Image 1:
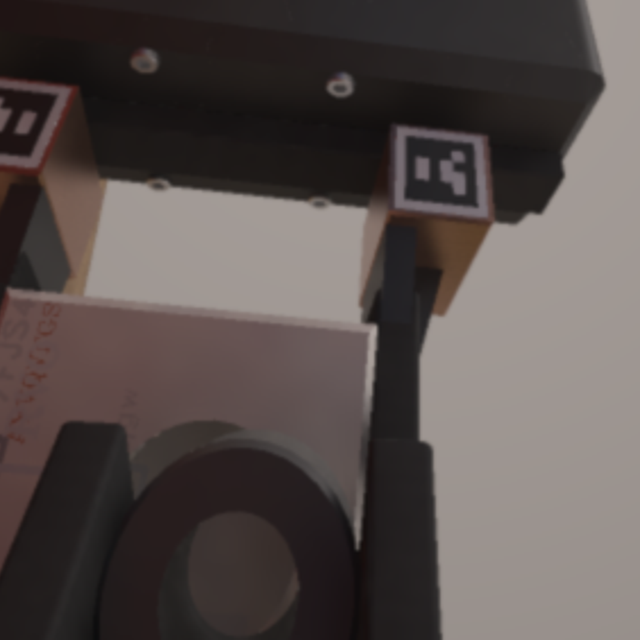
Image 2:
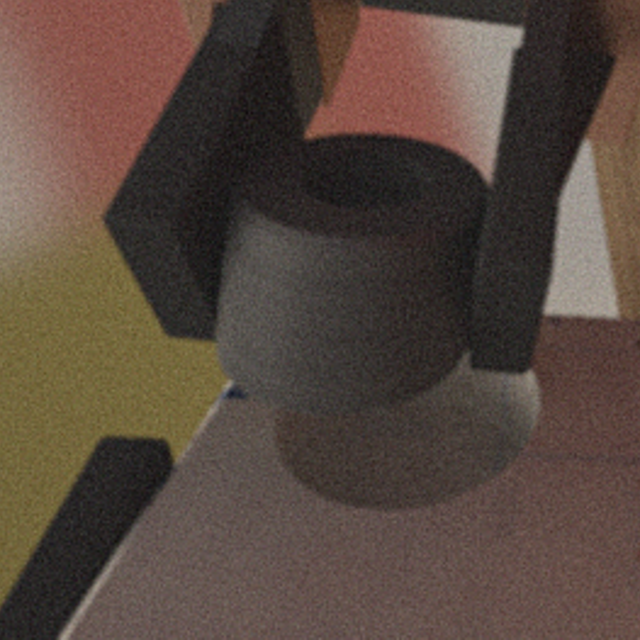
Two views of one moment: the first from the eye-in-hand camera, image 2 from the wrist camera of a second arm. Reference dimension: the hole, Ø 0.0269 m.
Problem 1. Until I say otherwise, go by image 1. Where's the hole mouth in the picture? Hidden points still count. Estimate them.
(193, 549)
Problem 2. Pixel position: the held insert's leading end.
(246, 560)
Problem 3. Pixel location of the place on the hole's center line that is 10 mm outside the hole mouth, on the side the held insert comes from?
(185, 568)
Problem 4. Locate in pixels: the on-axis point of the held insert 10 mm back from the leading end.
(236, 581)
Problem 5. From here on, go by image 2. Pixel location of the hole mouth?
(412, 401)
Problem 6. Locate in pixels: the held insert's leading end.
(350, 325)
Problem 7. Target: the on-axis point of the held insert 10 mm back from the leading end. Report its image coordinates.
(361, 233)
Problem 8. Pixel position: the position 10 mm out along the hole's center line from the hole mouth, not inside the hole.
(416, 311)
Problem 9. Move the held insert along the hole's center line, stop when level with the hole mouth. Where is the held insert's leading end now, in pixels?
(347, 403)
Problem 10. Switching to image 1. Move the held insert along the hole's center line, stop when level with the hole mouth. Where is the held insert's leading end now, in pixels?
(248, 545)
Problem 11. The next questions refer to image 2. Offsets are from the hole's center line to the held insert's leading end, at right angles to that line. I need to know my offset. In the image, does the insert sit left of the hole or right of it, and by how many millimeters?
Left of it, 6.6 mm
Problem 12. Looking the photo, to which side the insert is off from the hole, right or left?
Left
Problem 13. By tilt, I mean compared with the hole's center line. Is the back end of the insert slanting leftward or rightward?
It slants rightward.
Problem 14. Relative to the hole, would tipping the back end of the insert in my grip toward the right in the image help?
No
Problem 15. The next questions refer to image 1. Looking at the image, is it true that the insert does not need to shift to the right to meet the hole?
Yes
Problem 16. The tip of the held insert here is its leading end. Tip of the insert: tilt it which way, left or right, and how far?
4° to the left
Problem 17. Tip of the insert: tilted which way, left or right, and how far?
4° to the right
